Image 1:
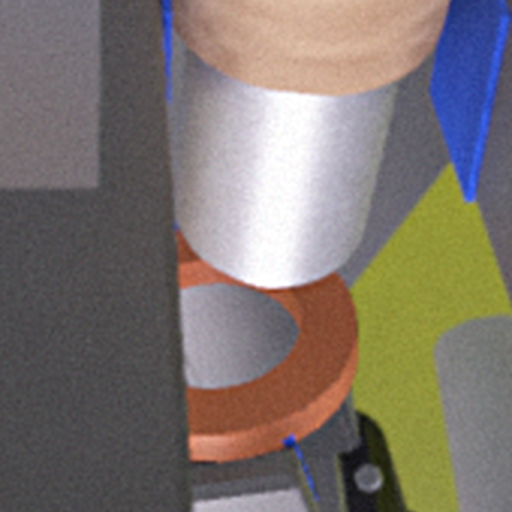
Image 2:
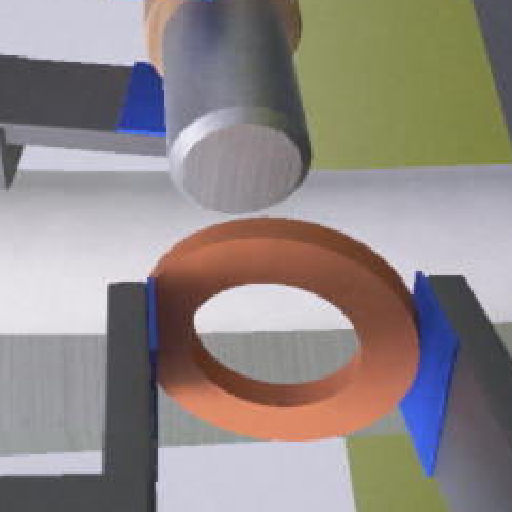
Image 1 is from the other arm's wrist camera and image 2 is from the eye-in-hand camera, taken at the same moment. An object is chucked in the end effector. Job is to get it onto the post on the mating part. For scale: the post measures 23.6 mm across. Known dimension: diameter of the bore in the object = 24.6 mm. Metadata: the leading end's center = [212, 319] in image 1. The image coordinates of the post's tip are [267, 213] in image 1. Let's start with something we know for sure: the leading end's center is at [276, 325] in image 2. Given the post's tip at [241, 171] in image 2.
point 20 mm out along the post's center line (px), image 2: [253, 261]

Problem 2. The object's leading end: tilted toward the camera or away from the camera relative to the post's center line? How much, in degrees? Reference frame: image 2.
9° away

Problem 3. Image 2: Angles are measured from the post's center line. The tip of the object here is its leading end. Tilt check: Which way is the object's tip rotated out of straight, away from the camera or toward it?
The tip is rotated 9° away from the camera.
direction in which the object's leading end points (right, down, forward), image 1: [-0.11, -0.87, -0.48]
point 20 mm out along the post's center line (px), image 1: [253, 304]

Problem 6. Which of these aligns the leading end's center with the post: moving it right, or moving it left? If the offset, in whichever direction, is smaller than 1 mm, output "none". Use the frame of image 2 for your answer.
left

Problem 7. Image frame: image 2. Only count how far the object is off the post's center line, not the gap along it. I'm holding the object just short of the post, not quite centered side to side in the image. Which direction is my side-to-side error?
Rightward.

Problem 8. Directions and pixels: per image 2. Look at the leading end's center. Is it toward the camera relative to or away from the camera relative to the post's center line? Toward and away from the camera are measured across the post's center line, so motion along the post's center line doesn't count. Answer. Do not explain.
away
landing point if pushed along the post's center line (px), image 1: [227, 194]

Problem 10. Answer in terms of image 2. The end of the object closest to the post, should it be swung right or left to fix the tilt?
It should be swung left.

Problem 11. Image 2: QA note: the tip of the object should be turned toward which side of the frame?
Left
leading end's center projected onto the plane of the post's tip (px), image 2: [256, 192]

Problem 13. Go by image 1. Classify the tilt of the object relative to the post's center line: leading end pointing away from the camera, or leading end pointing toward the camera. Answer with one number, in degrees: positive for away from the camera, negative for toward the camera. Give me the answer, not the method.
12
